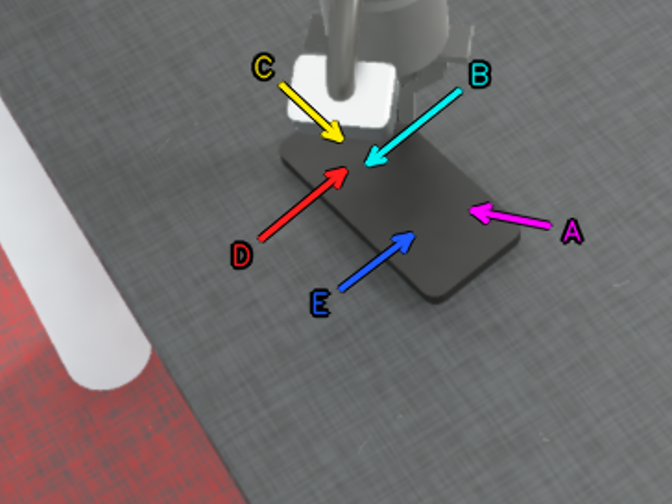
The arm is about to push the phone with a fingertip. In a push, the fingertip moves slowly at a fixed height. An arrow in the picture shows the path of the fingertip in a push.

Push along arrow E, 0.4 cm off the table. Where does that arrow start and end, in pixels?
From [341, 288] to [410, 235]

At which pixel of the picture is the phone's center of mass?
[397, 191]

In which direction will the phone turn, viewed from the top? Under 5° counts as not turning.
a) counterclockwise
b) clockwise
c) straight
a
